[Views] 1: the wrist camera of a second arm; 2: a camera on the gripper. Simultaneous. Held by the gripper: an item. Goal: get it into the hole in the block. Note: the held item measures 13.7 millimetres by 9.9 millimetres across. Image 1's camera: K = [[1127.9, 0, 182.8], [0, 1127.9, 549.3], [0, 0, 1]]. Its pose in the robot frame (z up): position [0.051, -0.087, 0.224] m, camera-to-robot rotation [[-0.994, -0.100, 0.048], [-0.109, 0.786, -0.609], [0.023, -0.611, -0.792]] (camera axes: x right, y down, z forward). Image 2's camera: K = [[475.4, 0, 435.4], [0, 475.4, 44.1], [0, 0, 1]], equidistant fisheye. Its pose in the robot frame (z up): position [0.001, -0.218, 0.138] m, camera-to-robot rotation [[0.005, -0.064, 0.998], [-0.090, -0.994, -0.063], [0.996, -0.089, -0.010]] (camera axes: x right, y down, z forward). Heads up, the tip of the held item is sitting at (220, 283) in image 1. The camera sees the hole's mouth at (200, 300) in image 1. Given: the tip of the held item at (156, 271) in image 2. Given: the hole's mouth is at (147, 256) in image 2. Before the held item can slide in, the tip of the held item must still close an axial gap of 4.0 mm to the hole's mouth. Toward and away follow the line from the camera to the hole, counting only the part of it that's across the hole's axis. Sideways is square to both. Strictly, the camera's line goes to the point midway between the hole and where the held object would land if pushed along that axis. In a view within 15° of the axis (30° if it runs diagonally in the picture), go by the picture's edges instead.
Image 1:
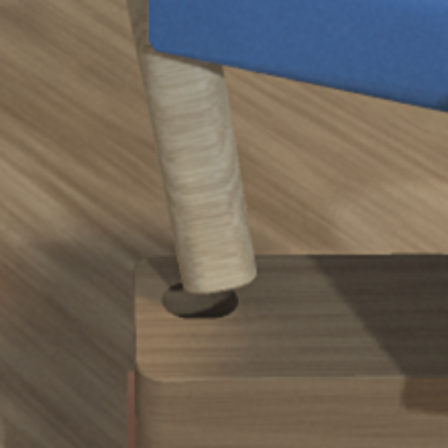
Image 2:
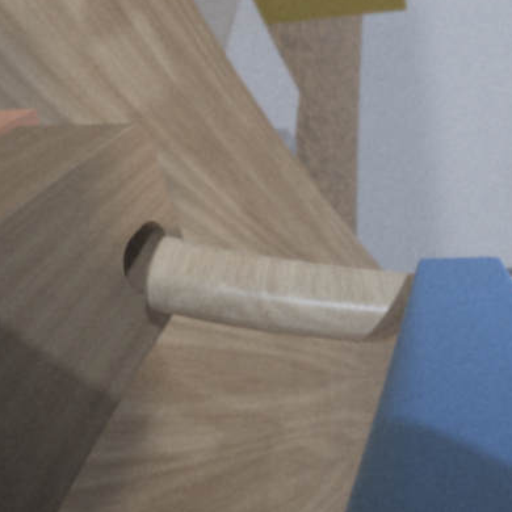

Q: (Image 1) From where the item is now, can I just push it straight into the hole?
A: Not yet. Tilt the item's rear end 13° to the right and 18° toward the viewer, pivoting on its tip. Move the item 0.004 m to the left. Then guide it straight in.
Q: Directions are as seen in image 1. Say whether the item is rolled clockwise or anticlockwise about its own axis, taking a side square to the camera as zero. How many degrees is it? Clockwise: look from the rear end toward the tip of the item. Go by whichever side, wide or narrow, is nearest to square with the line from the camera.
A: 1° clockwise
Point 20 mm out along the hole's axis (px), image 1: (204, 209)
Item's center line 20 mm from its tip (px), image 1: (200, 174)
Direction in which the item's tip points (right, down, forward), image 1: [0.19, 0.82, 0.54]
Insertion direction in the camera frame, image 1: [-0.02, 0.61, 0.79]
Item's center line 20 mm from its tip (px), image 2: (276, 294)
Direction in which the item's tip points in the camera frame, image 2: [-0.95, -0.19, -0.25]
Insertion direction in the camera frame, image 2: [-1.00, 0.09, 0.01]
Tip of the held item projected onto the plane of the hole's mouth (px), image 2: (137, 268)
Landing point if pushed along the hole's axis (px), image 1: (219, 300)
